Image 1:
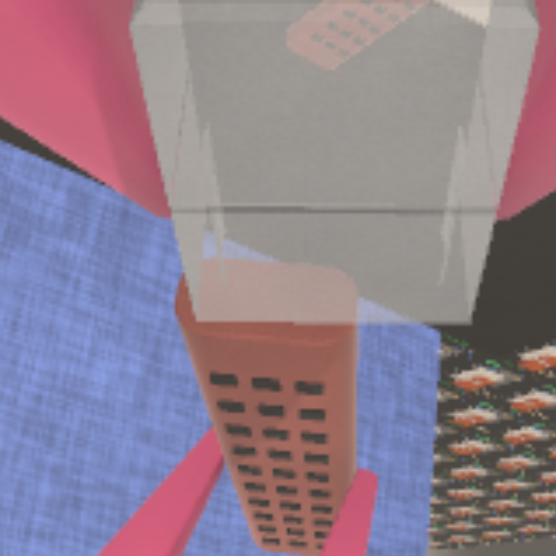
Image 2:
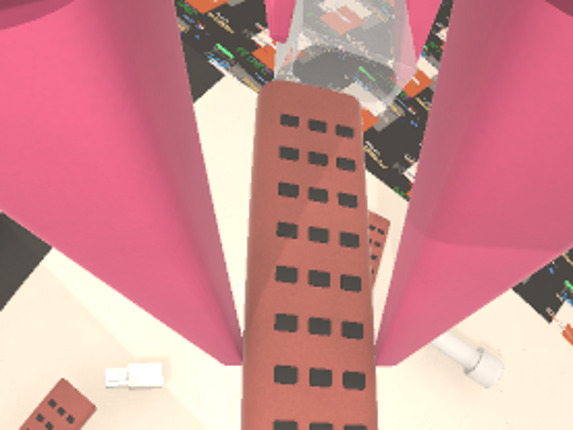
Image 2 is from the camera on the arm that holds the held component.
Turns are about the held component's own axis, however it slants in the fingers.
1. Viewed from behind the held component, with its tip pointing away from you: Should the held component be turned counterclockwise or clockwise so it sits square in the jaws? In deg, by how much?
counterclockwise, 17 degrees

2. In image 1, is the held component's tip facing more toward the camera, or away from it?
toward
